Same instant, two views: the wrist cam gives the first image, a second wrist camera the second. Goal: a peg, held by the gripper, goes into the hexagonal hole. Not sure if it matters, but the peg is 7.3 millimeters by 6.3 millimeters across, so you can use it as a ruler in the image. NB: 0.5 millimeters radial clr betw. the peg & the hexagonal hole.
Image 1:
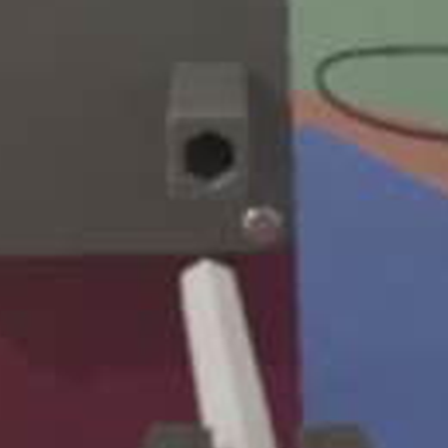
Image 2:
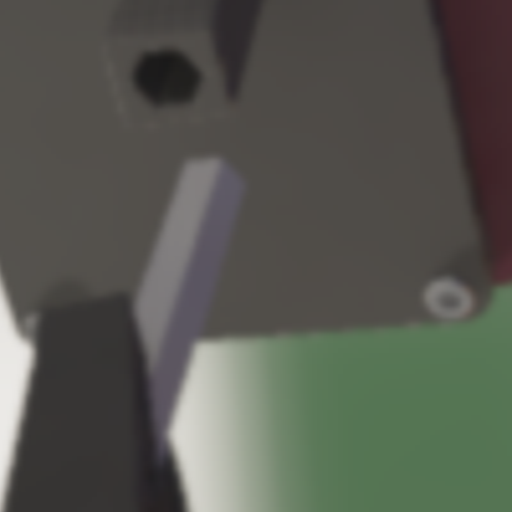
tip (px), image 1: [207, 286]
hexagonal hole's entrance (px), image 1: [208, 158]
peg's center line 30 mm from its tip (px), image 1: [233, 412]
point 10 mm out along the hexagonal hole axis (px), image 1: [208, 183]
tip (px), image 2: [210, 187]
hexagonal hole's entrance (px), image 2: [167, 79]
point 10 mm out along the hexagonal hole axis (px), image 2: [152, 125]
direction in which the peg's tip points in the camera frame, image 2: [0.24, -0.35, 0.90]
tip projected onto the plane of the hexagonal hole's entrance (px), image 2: [241, 71]
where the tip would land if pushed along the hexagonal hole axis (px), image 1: [209, 216]
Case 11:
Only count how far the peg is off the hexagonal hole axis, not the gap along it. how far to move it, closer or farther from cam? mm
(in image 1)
closer, 8.6 mm
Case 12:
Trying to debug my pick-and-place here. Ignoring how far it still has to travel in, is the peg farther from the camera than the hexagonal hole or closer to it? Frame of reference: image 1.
Farther
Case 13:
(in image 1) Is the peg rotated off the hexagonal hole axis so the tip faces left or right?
left
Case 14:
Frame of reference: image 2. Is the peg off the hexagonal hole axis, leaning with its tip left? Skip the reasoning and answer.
no
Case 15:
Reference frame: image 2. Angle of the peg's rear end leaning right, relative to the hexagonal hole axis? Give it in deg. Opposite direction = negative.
-1.7
